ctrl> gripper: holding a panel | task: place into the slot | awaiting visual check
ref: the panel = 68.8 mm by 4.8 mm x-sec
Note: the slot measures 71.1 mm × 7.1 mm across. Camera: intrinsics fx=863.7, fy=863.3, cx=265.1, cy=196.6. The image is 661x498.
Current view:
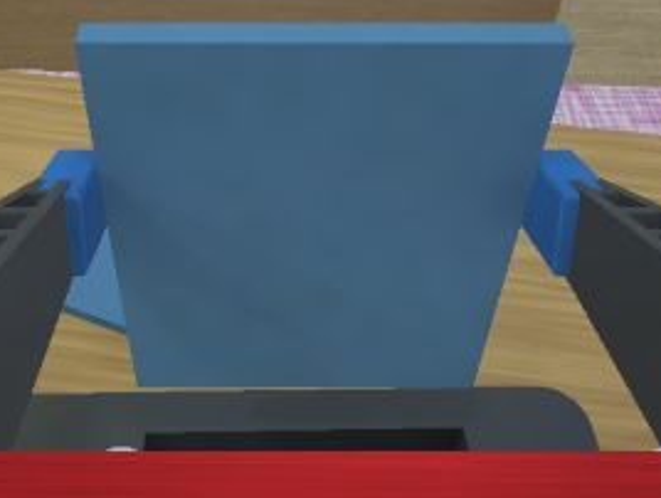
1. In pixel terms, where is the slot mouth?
x=305, y=444

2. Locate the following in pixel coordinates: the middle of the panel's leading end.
x=304, y=377

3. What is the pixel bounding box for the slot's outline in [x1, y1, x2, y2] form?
[142, 427, 469, 462]

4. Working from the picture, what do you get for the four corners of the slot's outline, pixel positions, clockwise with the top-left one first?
x=144, y=432, x=463, y=427, x=469, y=456, x=142, y=462

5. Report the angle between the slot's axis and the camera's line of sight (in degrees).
30

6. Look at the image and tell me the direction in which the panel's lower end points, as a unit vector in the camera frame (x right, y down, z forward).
[0.00, 0.72, 0.70]

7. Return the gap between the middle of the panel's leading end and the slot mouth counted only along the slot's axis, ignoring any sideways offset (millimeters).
20.1

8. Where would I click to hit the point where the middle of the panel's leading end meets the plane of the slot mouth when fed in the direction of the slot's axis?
x=301, y=429

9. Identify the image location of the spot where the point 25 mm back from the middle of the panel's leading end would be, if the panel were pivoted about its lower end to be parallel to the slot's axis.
x=308, y=300

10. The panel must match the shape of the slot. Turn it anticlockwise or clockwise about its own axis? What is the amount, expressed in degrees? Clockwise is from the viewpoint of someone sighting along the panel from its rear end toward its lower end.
1 deg anticlockwise

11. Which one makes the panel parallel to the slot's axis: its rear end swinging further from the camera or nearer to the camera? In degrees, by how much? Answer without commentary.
0 deg

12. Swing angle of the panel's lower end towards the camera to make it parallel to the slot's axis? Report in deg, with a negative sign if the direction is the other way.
0

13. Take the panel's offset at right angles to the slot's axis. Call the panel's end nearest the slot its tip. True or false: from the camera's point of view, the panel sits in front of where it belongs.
False

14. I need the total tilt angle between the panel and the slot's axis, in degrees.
0
